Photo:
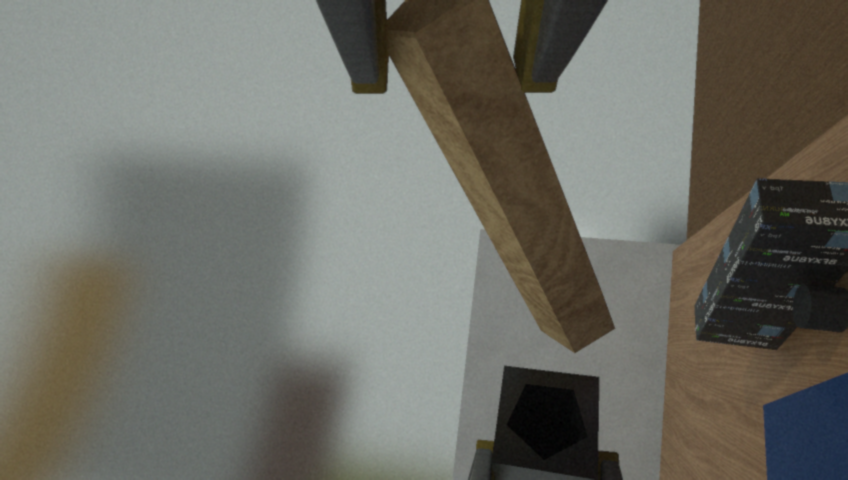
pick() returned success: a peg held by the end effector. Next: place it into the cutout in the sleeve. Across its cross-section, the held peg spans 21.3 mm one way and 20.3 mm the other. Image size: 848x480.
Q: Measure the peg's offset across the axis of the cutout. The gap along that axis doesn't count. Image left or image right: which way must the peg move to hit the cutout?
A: Image left

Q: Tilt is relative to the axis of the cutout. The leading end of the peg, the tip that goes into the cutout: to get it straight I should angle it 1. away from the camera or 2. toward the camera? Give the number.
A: 1

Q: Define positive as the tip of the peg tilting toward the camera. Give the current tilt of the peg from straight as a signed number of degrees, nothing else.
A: 3

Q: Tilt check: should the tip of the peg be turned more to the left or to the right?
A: left

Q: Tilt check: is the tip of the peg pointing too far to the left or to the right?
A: right

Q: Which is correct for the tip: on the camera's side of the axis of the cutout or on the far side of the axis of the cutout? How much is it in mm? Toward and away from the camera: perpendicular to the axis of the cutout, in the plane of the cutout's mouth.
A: 27 mm to the far side

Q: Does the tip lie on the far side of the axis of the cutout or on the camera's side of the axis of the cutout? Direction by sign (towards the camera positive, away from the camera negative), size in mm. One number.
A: -27

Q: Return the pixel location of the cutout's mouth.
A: (547, 418)

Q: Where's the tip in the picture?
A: (578, 320)

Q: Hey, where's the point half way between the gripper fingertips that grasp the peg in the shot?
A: (452, 75)

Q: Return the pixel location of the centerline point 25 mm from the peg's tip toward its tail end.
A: (554, 268)

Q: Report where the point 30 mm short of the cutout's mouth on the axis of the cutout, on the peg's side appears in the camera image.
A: (546, 369)

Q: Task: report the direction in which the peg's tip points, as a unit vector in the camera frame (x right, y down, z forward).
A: [0.44, 0.65, 0.62]

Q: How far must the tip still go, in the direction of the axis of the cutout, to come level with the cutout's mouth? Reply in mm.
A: 7 mm

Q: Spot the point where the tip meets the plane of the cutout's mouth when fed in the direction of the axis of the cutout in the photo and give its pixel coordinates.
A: (577, 333)

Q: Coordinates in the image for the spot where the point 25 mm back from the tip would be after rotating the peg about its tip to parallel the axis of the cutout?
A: (582, 270)

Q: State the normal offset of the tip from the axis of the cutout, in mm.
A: 28
